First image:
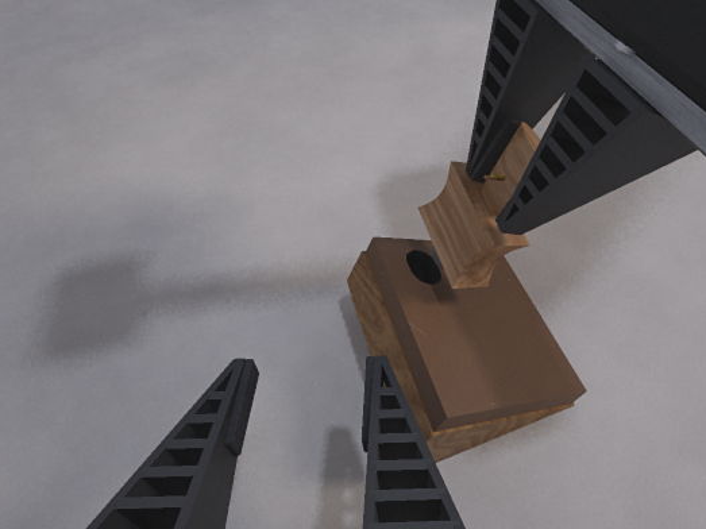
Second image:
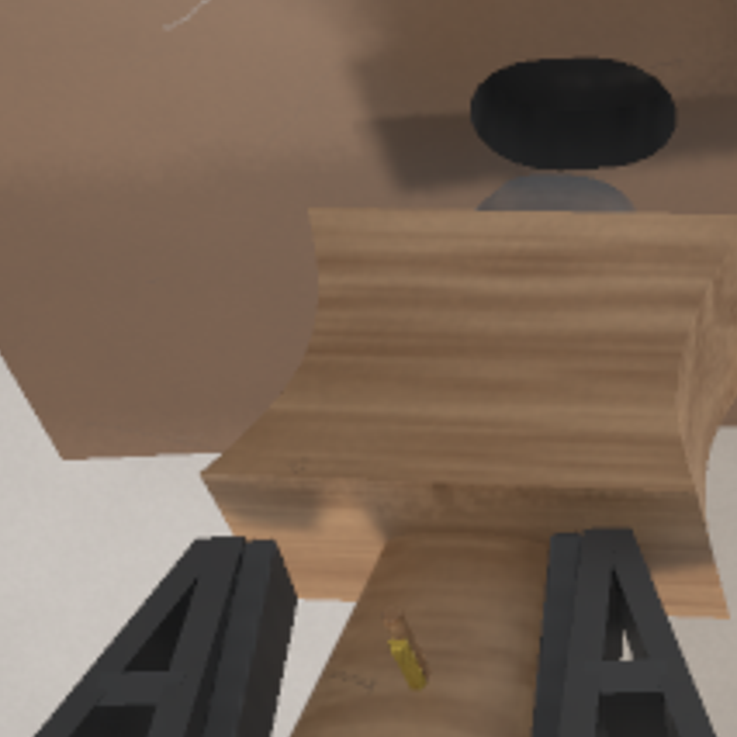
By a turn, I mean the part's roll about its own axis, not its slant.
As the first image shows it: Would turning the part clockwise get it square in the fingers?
Yes
